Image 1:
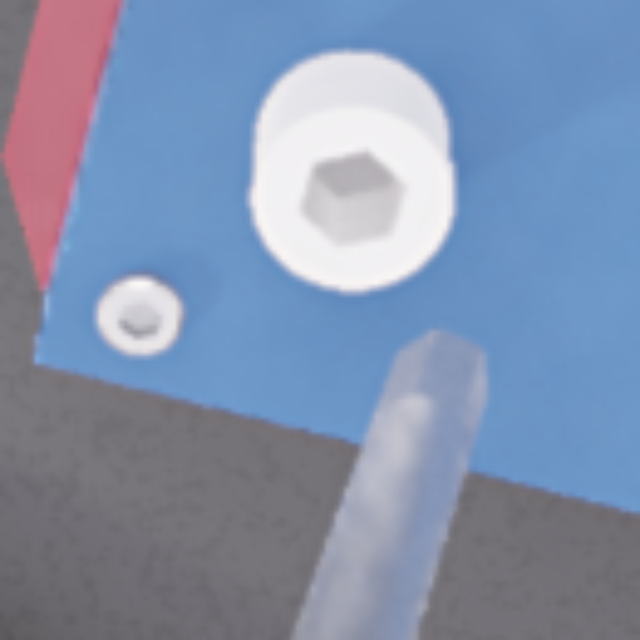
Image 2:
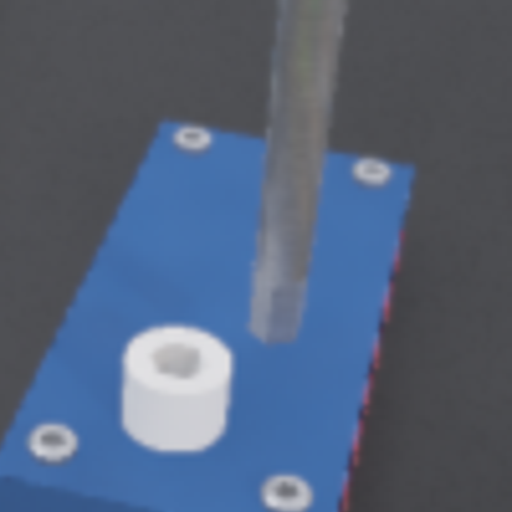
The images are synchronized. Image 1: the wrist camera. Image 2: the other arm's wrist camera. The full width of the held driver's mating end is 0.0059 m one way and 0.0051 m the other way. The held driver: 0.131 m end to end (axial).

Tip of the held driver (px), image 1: [444, 370]
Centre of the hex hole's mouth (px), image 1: [353, 199]
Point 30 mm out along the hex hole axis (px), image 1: [354, 456]
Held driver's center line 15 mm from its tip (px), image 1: [406, 483]
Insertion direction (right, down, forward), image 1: [-0.04, -0.53, 0.85]
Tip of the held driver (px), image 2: [274, 328]
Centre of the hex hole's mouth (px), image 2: [179, 360]
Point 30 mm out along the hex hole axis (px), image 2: [203, 115]
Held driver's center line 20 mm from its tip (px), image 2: [290, 194]
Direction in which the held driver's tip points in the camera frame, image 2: [-0.02, 0.67, 0.75]
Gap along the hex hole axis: 0.6 mm
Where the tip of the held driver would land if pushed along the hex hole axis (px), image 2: [274, 333]
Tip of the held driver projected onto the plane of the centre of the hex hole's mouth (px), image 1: [443, 365]

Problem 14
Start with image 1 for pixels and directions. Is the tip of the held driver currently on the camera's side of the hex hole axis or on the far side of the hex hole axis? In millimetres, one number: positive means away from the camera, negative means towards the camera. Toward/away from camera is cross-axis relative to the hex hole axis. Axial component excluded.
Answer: 11.0

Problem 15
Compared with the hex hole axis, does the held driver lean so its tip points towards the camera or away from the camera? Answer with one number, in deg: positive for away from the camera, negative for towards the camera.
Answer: 3

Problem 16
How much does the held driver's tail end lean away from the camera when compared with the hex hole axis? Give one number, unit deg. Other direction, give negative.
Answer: -3

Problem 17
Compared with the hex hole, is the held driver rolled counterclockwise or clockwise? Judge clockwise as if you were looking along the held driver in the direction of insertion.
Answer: Counterclockwise

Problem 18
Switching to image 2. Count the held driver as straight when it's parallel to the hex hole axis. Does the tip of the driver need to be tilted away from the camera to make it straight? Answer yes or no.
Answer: no

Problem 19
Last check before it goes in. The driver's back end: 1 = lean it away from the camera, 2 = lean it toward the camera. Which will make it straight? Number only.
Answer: 1
